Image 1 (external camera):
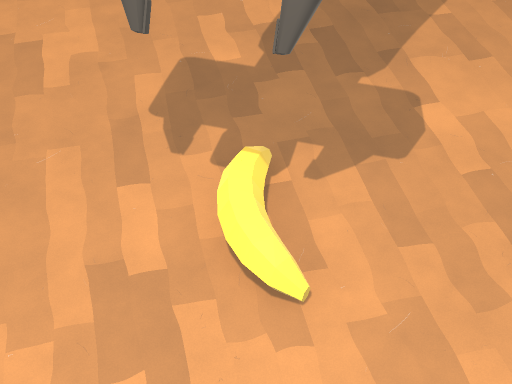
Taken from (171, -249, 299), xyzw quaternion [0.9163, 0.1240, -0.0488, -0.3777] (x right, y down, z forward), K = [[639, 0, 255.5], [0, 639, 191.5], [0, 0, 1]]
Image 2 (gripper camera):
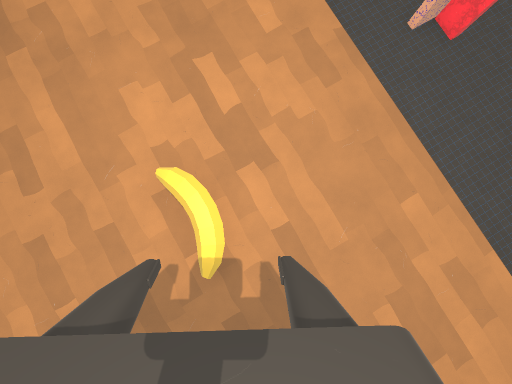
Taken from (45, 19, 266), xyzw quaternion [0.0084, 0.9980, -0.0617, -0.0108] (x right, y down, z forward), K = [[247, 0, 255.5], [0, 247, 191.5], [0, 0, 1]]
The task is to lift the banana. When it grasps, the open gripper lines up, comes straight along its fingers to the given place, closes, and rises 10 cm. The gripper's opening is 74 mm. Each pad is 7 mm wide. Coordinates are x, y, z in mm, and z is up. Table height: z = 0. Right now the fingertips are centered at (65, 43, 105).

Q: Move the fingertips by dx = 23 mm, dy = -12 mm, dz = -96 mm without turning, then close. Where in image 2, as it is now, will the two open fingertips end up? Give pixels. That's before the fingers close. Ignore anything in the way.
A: (172, 236) and (245, 234)

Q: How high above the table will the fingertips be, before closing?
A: 9 mm

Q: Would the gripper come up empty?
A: No

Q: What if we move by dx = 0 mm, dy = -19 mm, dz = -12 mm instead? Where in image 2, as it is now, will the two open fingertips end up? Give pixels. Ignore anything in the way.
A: (168, 232) and (275, 229)

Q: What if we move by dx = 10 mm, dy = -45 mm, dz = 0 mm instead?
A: (146, 192) and (260, 190)

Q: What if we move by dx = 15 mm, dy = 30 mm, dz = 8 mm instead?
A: (128, 318) and (255, 314)

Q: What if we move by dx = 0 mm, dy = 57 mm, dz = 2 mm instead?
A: (156, 362) and (281, 358)

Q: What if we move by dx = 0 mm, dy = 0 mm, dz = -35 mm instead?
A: (177, 255) and (273, 253)

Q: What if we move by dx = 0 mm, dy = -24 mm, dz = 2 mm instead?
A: (161, 224) and (277, 222)

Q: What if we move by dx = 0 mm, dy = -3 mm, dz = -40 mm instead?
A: (179, 250) and (272, 248)

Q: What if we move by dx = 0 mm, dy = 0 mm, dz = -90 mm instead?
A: (193, 248) and (268, 246)
